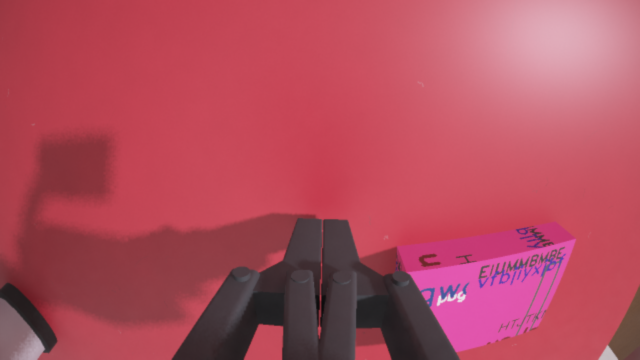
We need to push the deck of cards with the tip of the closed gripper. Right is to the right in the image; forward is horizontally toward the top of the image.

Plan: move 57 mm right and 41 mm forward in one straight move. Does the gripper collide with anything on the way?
No

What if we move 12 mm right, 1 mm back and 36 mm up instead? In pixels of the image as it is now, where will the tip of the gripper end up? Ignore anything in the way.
(364, 307)
